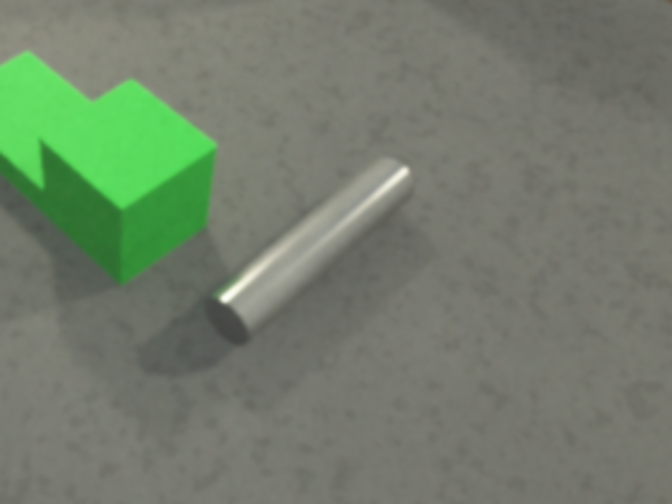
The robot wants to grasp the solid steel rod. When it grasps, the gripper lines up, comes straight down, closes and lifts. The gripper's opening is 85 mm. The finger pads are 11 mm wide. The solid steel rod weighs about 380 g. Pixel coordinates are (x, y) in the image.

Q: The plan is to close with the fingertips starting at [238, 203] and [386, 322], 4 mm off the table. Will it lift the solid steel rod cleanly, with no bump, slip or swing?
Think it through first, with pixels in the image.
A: Way in: clear.
The fingers overlap it by 20 mm from their tips.
Width at the pads: 23 mm
Once gripped, the pads press on it head-on.
Weight: about 380 g
Center of mass: [313, 247], 1 mm horizontally from the middle of where it's gripped
The pads can hold that.
Answer: Yes
